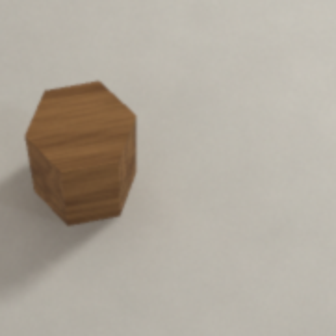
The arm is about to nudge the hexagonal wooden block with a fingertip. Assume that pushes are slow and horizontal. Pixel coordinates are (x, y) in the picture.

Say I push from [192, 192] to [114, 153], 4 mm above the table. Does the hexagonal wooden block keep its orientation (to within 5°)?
No.
